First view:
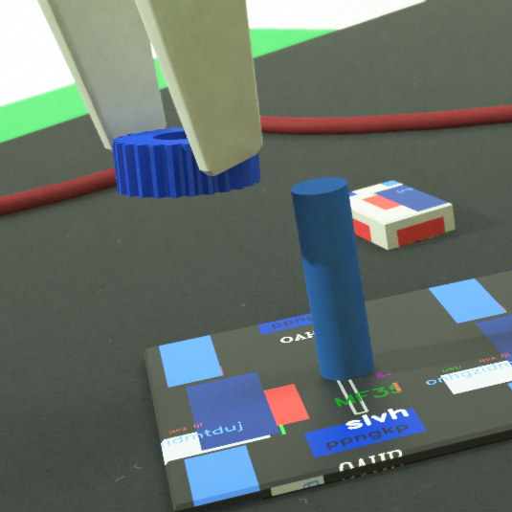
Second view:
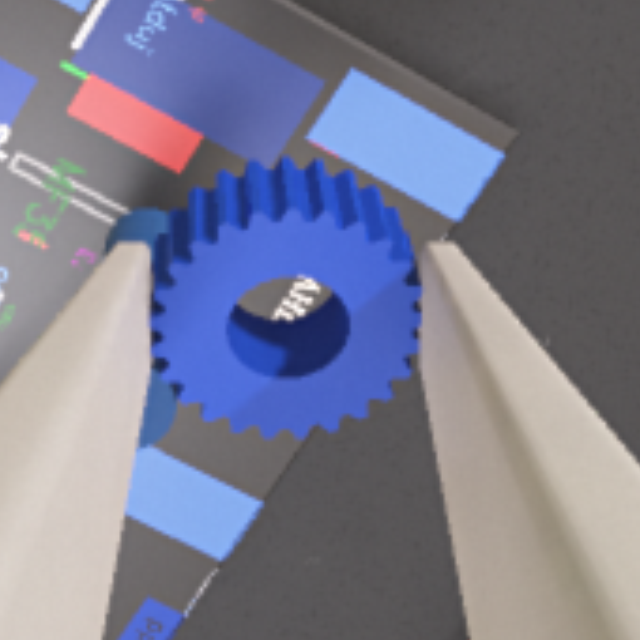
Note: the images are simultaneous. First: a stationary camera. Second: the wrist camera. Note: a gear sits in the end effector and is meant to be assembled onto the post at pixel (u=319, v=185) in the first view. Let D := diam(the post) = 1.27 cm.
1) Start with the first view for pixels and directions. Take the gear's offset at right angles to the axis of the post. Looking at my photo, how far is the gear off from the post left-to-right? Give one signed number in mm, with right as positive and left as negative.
-28.0 mm
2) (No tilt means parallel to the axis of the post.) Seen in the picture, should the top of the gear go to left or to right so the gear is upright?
left
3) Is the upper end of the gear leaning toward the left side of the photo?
No
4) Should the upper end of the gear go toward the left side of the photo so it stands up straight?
Yes
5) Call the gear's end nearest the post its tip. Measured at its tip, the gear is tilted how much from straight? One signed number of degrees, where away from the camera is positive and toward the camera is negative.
-6°
